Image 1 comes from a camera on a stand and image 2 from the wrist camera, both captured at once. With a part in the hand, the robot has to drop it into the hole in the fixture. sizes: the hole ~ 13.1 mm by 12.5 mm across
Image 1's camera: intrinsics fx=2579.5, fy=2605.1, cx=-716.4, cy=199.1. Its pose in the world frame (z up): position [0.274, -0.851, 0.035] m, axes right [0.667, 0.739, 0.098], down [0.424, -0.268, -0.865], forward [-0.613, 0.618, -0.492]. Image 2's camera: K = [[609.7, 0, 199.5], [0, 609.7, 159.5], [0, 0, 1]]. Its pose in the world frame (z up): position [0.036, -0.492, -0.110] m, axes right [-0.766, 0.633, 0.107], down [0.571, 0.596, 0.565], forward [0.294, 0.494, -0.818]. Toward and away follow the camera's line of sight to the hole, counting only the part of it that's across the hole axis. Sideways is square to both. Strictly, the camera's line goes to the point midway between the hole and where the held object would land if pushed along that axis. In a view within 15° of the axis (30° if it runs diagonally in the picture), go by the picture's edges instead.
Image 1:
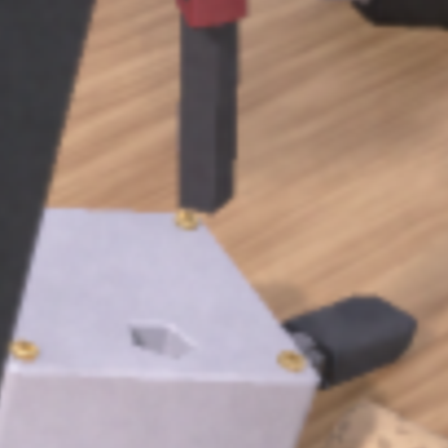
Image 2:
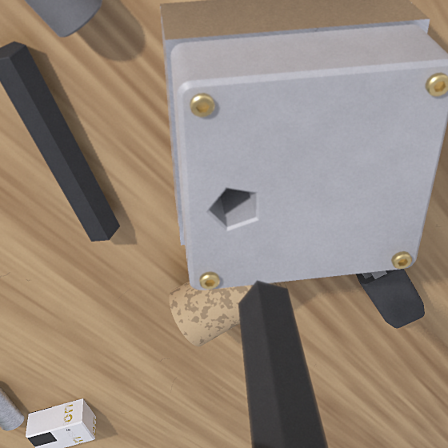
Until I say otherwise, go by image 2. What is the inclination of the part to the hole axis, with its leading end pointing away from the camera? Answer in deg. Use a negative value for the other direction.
+18
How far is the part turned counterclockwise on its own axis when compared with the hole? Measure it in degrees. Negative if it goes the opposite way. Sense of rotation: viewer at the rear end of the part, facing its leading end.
-2
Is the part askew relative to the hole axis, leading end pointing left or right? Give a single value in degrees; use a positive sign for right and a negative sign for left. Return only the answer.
+2
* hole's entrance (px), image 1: (161, 338)
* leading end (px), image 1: (203, 198)
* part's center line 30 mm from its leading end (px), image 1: (205, 74)
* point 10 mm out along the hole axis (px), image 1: (174, 296)
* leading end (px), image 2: (265, 302)
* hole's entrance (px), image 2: (235, 208)
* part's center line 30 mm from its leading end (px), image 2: (281, 394)
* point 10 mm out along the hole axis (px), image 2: (241, 234)
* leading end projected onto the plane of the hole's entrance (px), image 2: (241, 209)
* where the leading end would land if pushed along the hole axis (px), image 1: (160, 334)
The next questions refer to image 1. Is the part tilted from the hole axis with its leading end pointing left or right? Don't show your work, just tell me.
right
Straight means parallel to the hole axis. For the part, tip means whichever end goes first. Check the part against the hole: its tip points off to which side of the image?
Right
